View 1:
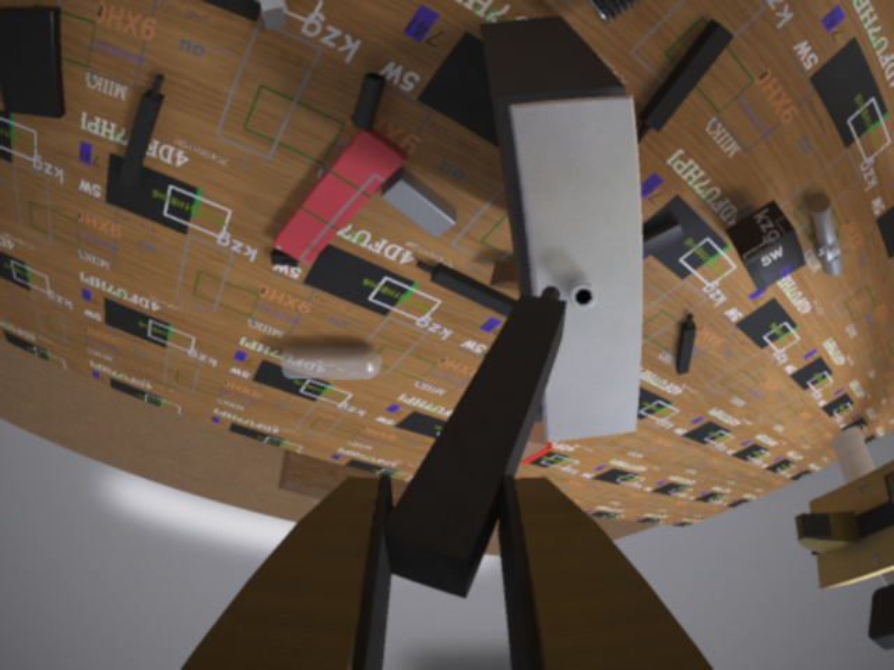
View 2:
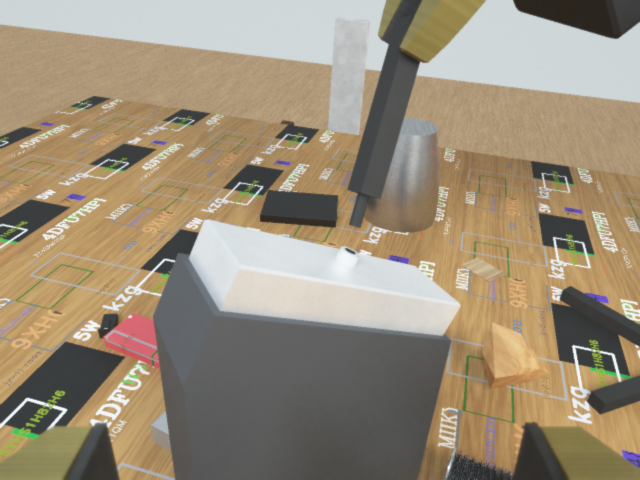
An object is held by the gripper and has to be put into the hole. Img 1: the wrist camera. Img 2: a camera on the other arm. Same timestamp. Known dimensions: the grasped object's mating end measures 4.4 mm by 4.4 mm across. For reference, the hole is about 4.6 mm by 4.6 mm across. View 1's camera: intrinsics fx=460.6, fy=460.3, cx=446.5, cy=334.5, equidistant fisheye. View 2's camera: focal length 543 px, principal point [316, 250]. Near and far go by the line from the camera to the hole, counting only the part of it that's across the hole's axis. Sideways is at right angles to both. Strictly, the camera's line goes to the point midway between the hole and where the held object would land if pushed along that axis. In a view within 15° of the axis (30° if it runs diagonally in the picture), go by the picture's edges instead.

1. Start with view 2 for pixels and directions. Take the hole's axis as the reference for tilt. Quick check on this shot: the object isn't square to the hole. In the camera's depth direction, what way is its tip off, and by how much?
Toward the camera, 12°
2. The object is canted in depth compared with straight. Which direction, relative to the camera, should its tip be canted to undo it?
Away from the camera
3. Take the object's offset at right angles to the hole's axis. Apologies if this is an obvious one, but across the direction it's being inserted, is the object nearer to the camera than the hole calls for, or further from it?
further
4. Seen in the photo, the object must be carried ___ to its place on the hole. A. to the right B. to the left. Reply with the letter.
A
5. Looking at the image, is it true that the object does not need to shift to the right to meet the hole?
No
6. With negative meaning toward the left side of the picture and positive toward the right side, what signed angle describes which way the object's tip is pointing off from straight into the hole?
+11°
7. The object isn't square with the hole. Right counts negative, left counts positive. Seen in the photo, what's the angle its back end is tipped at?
11°
